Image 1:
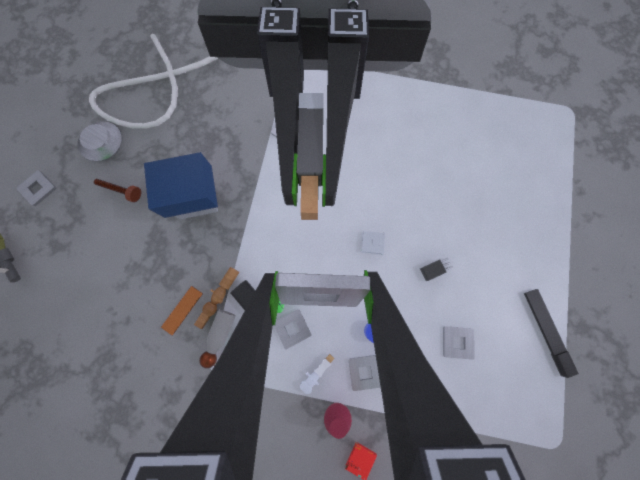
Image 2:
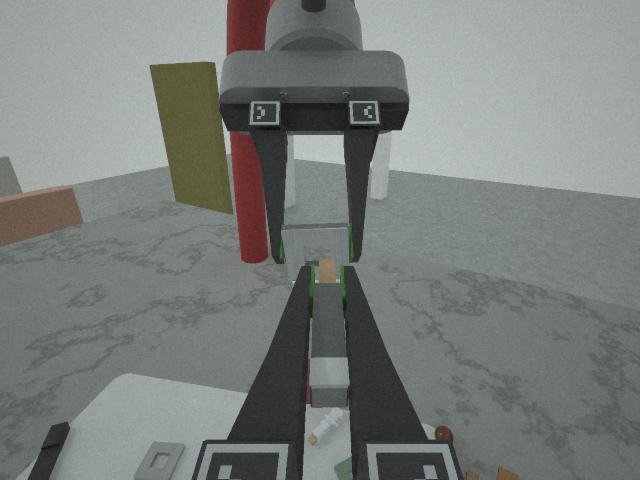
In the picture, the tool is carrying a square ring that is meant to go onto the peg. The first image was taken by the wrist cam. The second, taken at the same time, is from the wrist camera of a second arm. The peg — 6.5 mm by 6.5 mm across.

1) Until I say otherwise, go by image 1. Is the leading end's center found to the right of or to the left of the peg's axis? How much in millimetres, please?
right, 5 mm
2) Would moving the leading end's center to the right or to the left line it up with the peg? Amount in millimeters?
left, 5 mm
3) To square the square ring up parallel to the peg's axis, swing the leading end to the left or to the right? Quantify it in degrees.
left, 1 deg
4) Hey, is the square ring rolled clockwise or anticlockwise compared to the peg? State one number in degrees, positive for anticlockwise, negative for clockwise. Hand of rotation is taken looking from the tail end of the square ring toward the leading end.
-3
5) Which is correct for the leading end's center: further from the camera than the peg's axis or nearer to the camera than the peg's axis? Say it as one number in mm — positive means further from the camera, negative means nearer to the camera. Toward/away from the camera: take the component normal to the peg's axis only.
13
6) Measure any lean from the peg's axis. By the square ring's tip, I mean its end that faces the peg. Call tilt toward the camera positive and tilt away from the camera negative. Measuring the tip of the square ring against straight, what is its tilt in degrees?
-2°
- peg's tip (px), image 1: (309, 216)
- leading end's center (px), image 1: (321, 285)
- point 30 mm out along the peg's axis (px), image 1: (307, 295)
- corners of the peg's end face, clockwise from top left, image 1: (300, 212), (317, 212), (318, 220), (301, 219)
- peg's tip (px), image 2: (326, 265)
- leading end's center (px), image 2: (316, 256)
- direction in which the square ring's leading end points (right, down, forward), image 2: [-0.01, 0.57, -0.82]
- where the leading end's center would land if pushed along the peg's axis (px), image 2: (316, 288)
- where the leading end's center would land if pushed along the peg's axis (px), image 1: (321, 229)
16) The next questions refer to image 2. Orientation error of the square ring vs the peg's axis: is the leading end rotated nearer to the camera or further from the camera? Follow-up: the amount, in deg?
further, 2 deg
